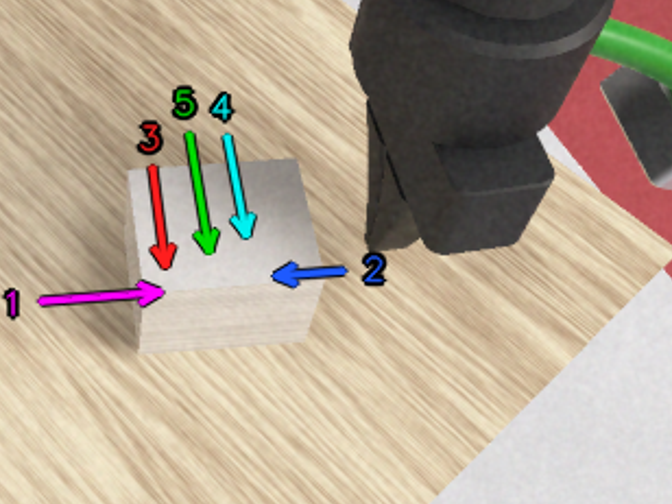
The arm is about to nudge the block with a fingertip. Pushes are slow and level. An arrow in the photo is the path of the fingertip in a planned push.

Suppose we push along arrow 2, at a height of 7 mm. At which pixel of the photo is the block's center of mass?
(217, 257)

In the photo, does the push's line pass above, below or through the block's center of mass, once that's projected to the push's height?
Through it

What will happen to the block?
It slides along with almost no turn.
